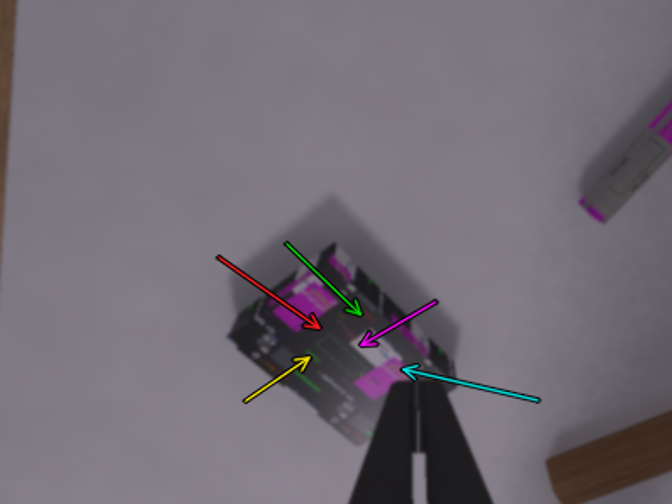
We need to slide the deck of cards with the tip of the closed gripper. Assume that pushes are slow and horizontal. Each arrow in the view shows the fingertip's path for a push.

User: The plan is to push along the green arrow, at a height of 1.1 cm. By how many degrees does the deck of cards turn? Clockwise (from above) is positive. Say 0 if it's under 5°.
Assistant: 23
